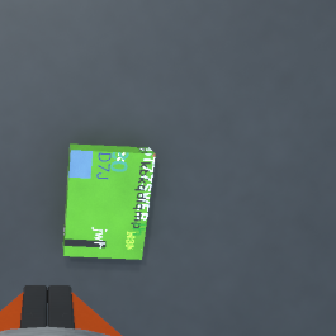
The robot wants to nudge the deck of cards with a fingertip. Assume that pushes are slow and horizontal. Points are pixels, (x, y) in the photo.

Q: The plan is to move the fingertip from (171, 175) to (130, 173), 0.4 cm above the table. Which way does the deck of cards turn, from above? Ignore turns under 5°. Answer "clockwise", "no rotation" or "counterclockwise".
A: counterclockwise
